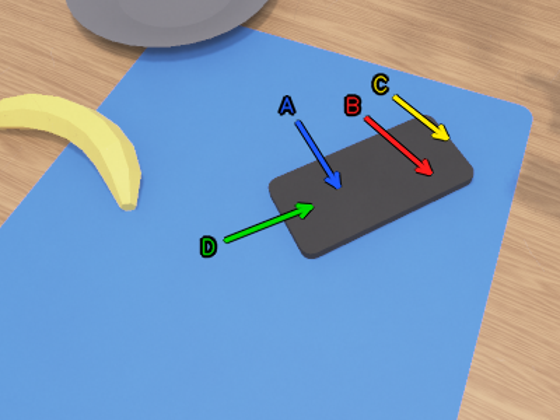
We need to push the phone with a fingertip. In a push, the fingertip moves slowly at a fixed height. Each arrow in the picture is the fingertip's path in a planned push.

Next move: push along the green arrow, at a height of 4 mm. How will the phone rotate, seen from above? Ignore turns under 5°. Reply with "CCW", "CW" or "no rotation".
no rotation
